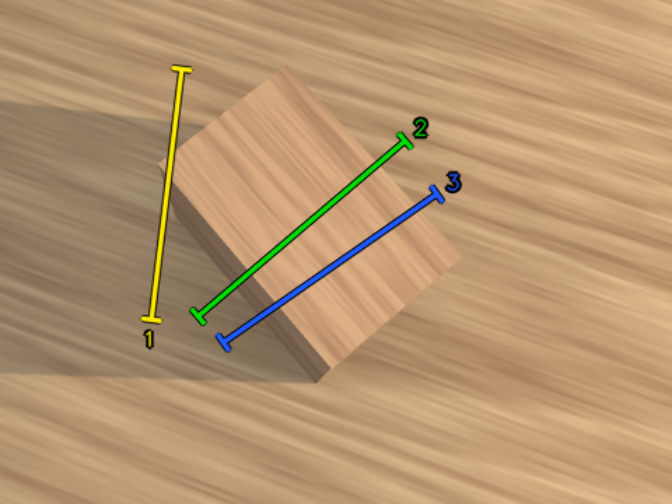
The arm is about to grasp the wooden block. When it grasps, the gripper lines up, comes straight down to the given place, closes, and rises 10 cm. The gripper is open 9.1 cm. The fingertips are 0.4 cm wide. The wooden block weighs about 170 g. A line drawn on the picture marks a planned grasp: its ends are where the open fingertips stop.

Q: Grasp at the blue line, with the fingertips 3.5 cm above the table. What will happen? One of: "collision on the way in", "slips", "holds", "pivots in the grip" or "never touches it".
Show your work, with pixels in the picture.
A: Open fingertips: [223, 342] and [436, 194]
Way in: clear.
The fingers overlap it by 2.9 cm from their tips.
Width at the pads: 5.4 cm
Once gripped, the pads press on it about 5° from head-on.
Weight: about 170 g
Center of mass: [302, 234], 1.6 cm horizontally from the middle of where it's gripped
The pads can hold that.
Answer: holds
